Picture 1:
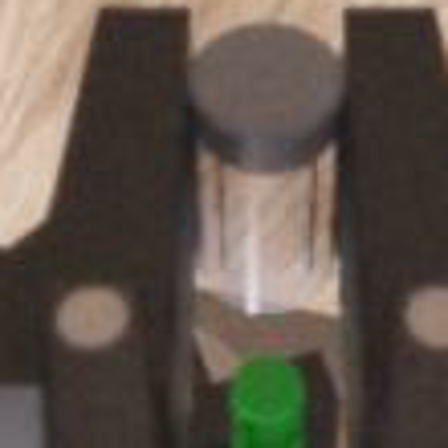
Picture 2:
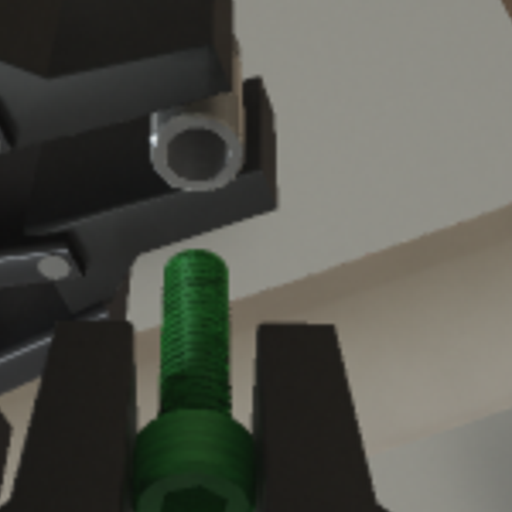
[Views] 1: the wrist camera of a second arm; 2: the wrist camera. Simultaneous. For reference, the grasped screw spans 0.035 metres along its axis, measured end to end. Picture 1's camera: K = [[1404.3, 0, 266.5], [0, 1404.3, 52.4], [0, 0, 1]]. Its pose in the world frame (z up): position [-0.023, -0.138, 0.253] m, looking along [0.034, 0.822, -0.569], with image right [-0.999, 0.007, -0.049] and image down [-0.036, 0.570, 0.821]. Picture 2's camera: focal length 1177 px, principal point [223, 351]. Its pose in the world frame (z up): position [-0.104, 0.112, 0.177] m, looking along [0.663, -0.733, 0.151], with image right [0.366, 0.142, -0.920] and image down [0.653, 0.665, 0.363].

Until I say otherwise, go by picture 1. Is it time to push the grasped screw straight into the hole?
Yes. It's lined up and straight, so push it straight in.
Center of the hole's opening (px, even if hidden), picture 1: [267, 258]
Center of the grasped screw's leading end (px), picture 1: [267, 386]
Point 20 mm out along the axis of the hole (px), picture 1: [267, 369]
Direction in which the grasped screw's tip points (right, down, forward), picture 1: [0.00, -0.68, -0.73]
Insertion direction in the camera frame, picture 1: [0.00, -0.68, -0.73]
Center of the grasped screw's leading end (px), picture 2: [196, 272]
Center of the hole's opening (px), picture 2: [197, 155]
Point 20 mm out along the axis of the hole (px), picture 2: [196, 253]
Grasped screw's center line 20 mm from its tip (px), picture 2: [194, 396]
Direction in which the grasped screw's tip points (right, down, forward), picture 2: [-0.01, -0.71, 0.70]
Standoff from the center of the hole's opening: 23.5 mm
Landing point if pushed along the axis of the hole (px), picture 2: [197, 155]
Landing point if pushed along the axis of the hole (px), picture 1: [267, 258]
